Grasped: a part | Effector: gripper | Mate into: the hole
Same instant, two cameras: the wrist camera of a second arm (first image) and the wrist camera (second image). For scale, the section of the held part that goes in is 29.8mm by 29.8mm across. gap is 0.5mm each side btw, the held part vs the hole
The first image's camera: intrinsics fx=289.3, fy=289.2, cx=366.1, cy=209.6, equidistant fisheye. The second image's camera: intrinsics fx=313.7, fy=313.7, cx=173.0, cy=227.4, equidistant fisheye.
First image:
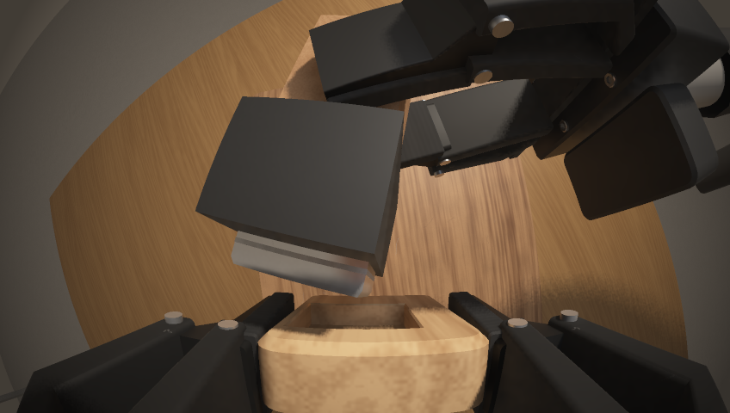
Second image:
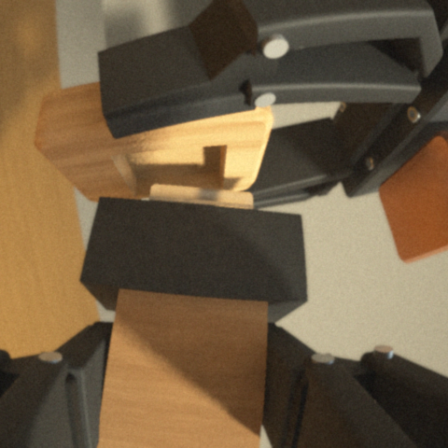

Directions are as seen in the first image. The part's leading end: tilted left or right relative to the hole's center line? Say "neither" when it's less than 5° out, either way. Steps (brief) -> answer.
Leading end at [308, 283]
30 mm back along its center line: [337, 174]
If it were straight, that would be at [311, 167]
The difference has a component of 25.8 px right
At about 3.73 px/mm, that's 25.8 / 3.73 = 6.9 mm
Its rear end leans asin(6.9 / 30) = 13° that way, so its leading end points left
So: left
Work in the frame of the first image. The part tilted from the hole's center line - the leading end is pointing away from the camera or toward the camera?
toward
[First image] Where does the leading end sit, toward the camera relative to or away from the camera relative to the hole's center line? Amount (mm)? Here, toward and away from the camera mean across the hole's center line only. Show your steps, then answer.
The first image: leading end at [308, 283], hole at [355, 314]
The second image: leading end at [199, 212], hole at [173, 174]
Let g be the gap along the axis, d the offset away from the first image's camera, and s the offset to the right in the first image
s ≈ -12.2 mm
In the first image it looks 7.5 mm out along the axis: 0.98 g + 0.22 d + 0.02 s = 7.5
In the second image it looks 7.8 mm across the axis (right is positive): -0.98 d - 0.2 s = 7.8
Solving: g = 9.1 mm, d = -5.5 mm
So: 5.5 mm toward
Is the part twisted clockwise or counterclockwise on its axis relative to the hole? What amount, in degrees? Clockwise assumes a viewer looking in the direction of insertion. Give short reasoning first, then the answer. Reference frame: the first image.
Across its leading end, its midline runs from [259, 269] to [363, 297]
Matched to the hole, that would run from [257, 269] to [363, 296]
So it's rolled about 5° clockwise
So: 5° clockwise
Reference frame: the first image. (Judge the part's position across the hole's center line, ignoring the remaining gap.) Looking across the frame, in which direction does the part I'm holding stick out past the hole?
To the left.
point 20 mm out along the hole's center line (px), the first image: [355, 241]
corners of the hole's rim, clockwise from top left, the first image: [285, 325], [310, 302], [404, 303], [421, 327]
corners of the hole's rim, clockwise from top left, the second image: [112, 156], [225, 145], [221, 189], [136, 197]
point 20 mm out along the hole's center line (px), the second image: [177, 237]
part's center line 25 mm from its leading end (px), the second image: [193, 284]
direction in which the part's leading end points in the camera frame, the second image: [0.11, -0.88, 0.46]
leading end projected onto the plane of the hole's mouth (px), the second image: [197, 187]
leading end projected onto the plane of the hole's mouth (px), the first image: [309, 318]
